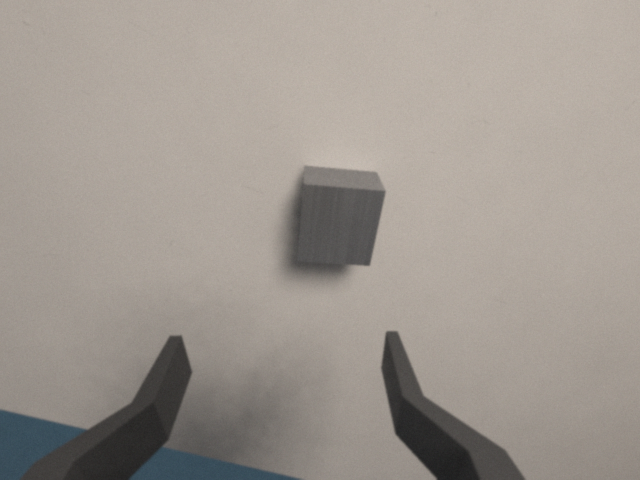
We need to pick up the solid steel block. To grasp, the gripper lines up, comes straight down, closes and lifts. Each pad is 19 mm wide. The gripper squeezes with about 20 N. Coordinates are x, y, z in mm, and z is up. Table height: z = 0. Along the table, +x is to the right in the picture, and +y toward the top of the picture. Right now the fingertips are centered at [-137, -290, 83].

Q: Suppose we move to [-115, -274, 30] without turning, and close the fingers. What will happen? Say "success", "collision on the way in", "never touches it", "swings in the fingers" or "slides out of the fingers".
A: never touches it

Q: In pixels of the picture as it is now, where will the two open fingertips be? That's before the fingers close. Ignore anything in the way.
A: [265, 236] and [413, 234]

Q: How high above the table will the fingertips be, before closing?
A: 30 mm

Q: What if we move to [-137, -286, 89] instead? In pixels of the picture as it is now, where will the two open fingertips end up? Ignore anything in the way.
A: [180, 361] and [388, 356]

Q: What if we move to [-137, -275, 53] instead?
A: [203, 268] and [372, 266]
